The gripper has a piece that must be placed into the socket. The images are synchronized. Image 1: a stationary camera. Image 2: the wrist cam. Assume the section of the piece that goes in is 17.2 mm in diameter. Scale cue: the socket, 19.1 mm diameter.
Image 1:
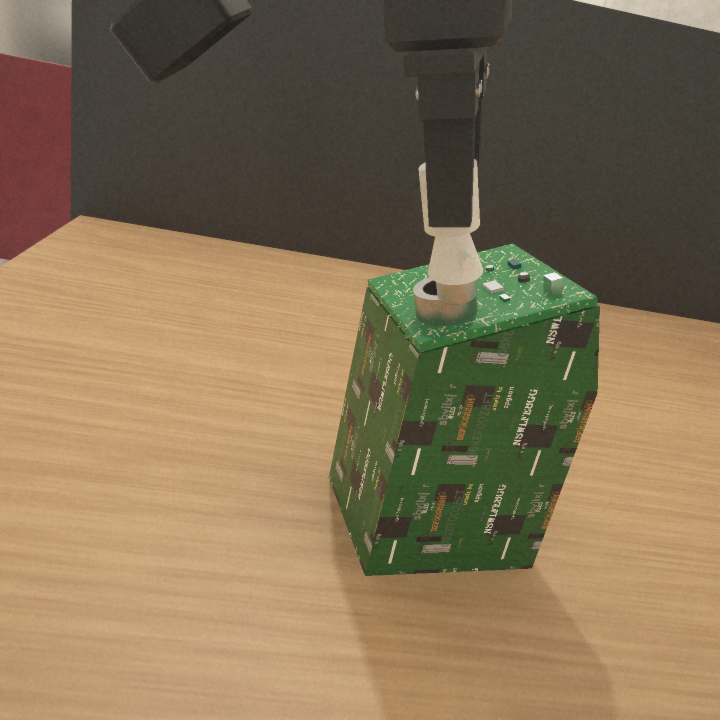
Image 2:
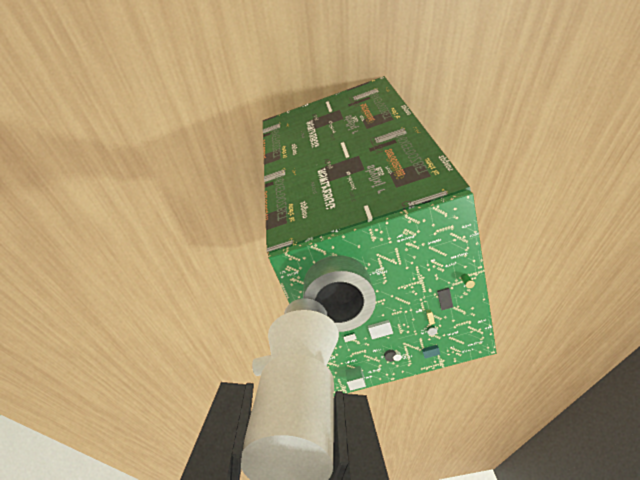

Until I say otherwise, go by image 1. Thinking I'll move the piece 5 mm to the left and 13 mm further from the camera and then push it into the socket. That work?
Not yet. Swing the piece's rear end 4° further from the camera, pivoting on its tip. Then make that move, and push it straight in.
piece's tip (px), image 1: (457, 295)
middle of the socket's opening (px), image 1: (444, 286)
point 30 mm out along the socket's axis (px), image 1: (437, 223)
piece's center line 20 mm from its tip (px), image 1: (454, 254)
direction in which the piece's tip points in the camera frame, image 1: [0.15, 0.82, 0.55]
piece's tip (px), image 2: (305, 315)
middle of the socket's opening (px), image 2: (339, 302)
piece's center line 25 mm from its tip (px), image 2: (299, 363)
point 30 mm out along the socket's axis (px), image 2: (346, 359)
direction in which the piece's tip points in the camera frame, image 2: [0.04, -0.44, 0.90]
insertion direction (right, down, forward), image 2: [-0.03, -0.43, 0.90]
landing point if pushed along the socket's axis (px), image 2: (305, 314)
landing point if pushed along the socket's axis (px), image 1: (457, 297)
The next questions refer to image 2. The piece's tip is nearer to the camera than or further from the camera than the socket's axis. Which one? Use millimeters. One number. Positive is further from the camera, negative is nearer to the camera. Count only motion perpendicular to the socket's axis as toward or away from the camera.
5
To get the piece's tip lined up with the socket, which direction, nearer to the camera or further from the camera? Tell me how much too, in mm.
5 mm nearer
